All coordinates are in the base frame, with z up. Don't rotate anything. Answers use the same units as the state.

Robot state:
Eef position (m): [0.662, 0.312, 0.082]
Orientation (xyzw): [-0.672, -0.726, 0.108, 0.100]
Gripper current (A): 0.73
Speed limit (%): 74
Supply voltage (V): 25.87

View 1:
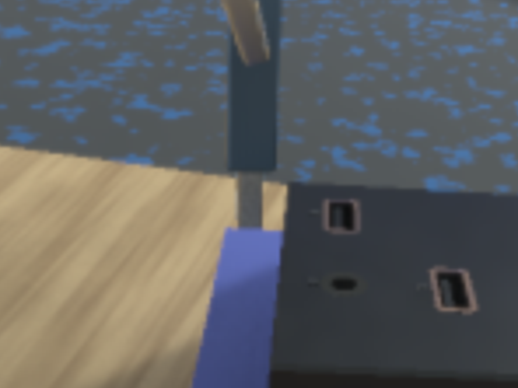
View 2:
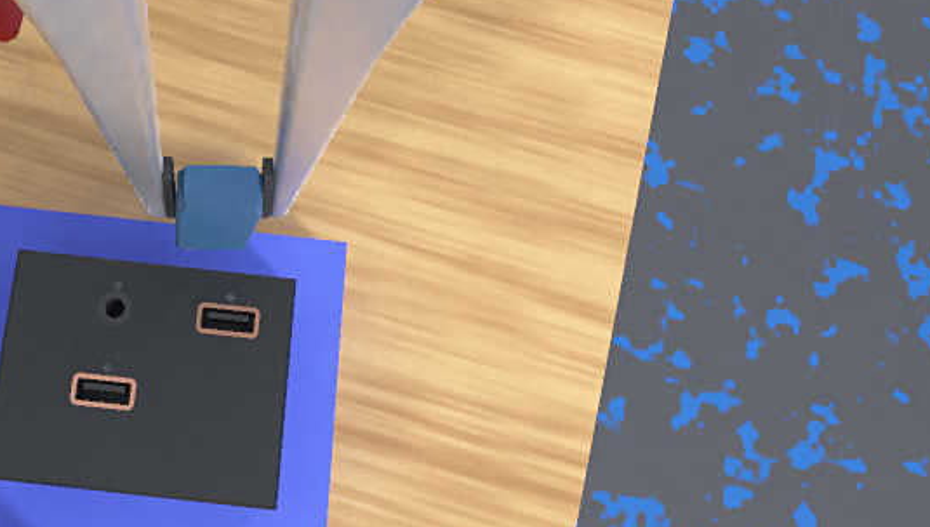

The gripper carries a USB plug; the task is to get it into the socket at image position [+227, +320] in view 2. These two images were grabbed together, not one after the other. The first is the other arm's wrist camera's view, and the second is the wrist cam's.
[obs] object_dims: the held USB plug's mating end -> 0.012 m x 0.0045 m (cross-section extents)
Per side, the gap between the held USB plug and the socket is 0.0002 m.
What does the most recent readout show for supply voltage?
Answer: 25.87 V
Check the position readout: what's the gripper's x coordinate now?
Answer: 0.662
